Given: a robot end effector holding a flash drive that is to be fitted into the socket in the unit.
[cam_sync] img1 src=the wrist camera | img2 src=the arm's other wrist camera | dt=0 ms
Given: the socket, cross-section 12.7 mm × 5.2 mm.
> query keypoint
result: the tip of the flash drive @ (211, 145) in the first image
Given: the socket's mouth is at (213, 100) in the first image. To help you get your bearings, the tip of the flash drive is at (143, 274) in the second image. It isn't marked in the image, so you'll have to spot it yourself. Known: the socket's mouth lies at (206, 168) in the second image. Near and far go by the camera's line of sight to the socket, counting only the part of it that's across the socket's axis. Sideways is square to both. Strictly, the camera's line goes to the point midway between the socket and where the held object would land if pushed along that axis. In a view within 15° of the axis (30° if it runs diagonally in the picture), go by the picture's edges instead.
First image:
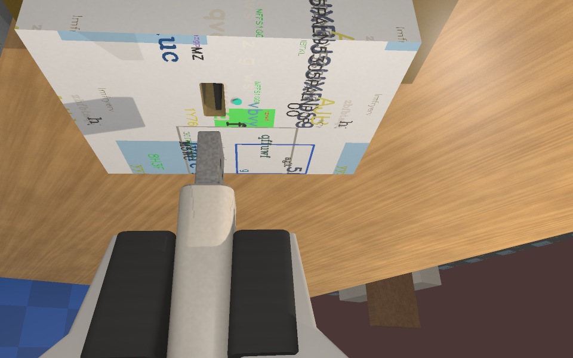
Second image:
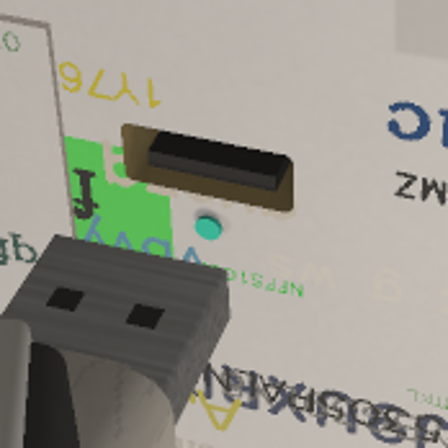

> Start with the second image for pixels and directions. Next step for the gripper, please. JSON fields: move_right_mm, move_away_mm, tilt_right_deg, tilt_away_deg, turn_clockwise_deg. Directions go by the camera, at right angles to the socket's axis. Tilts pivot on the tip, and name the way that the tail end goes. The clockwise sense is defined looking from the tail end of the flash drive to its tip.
{"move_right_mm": 0.1, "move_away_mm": -0.1, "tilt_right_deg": 0, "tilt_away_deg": 0, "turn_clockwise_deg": 1}
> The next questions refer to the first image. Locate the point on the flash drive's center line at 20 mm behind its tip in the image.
(207, 235)
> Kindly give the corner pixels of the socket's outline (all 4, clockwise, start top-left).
(199, 82), (223, 83), (226, 116), (204, 116)
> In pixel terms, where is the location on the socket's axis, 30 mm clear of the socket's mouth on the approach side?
(208, 227)
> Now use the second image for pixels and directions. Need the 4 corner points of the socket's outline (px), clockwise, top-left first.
(120, 121), (293, 156), (293, 214), (125, 178)
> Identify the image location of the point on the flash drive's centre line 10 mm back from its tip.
(80, 381)
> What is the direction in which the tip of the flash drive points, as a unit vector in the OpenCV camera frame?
[0.33, -0.65, 0.69]
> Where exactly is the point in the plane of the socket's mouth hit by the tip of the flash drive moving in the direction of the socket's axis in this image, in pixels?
(204, 168)
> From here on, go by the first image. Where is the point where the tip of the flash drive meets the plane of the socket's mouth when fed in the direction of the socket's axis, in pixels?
(213, 101)
